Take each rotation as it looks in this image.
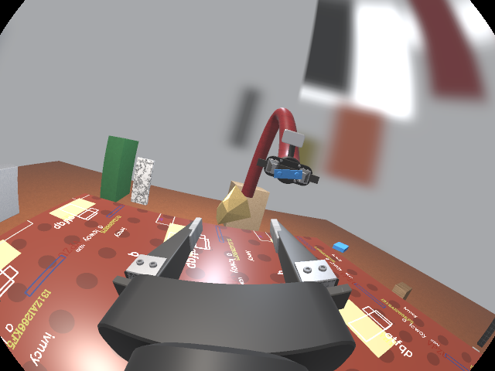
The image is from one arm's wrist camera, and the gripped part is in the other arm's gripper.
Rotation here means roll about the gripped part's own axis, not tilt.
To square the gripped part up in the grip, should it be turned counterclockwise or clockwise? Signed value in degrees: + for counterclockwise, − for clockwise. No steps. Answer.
-14

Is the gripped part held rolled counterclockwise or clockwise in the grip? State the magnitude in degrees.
Counterclockwise, 14°
